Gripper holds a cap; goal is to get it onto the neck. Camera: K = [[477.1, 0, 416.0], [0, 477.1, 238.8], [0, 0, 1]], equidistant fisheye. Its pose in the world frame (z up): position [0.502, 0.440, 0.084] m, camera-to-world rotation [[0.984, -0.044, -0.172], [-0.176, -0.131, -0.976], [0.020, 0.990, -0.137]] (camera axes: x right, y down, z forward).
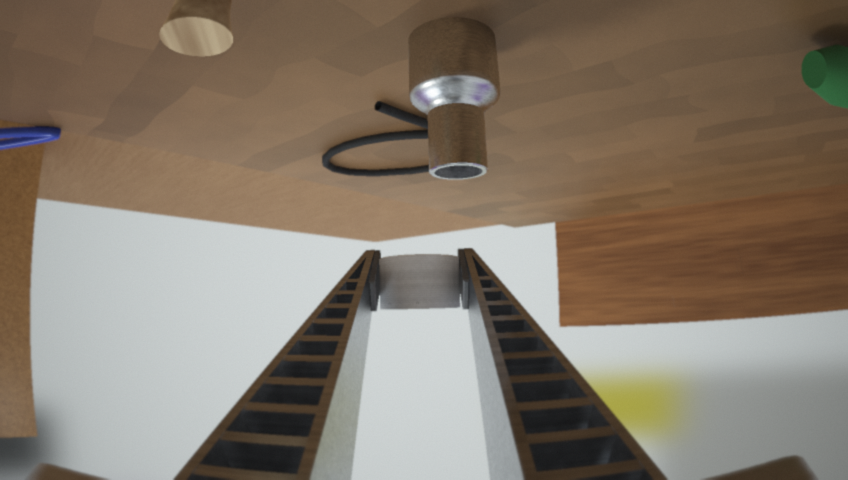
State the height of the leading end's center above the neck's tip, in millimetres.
25 mm
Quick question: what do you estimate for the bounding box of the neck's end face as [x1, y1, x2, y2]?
[429, 163, 487, 179]
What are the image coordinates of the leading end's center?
(419, 258)
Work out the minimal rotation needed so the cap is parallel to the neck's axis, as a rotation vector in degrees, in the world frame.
[0, 0, 0]
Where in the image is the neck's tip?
(458, 172)
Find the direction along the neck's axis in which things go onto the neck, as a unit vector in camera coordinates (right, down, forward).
[-0.02, -0.99, 0.14]
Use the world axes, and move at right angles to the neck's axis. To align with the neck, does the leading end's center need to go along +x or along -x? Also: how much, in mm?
+x, 13 mm
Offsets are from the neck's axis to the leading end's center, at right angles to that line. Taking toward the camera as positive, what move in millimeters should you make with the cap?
4 mm
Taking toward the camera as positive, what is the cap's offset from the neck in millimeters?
-4 mm
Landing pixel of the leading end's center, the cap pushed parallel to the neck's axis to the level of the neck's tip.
(417, 177)
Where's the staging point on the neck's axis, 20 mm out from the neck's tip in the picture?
(461, 239)
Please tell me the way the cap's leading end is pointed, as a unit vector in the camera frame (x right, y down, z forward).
[-0.02, -0.99, 0.14]
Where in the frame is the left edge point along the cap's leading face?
(379, 259)
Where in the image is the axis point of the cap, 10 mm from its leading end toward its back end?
(419, 291)
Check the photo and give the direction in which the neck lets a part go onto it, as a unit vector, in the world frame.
[0.00, 0.00, -1.00]
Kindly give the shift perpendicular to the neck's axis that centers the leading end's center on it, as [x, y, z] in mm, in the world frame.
[12.9, 2.7, 0.0]
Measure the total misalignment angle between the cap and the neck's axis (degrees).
0 degrees
